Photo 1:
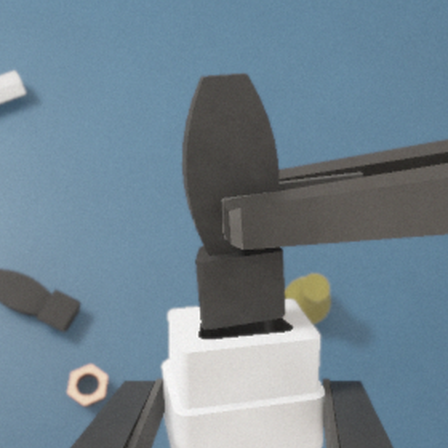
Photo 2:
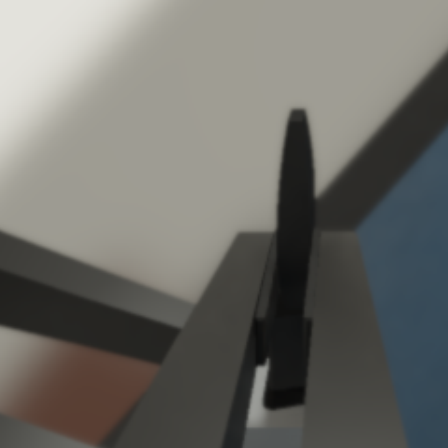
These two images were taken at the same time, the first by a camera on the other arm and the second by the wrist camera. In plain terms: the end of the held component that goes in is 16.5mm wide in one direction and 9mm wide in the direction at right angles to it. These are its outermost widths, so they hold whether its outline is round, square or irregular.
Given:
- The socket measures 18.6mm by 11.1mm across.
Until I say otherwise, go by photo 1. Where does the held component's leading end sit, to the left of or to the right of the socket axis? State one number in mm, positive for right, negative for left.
-0.4
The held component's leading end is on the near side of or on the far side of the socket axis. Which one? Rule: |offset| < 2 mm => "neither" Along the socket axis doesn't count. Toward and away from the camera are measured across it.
neither
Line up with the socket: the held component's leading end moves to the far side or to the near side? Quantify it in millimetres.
far side, 0.1 mm
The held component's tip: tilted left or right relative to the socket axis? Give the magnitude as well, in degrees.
right, 4 degrees
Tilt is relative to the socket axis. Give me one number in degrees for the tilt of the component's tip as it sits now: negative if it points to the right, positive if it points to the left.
-4°
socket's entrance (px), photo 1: (242, 323)
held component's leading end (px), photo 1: (240, 314)
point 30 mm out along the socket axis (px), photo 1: (244, 173)
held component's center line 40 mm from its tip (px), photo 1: (226, 108)
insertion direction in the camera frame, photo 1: [-0.03, 0.96, 0.29]
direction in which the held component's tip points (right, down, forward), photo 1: [0.04, 0.95, 0.30]
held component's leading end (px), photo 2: (298, 363)
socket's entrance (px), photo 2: (297, 374)
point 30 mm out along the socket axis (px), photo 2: (292, 220)
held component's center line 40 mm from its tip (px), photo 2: (296, 147)
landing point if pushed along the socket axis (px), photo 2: (298, 372)
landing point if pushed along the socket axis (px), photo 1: (240, 323)
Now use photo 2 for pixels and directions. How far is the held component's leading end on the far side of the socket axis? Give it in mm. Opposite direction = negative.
0.4
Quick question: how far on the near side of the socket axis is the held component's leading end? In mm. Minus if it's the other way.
-0.4
